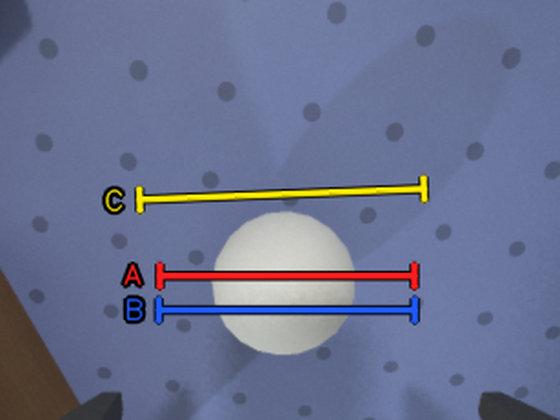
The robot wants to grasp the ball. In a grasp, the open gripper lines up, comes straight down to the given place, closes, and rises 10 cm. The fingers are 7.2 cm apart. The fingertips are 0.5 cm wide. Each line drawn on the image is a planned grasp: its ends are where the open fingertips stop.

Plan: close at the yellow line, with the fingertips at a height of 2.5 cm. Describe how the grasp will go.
The fingers miss it, and close on air.
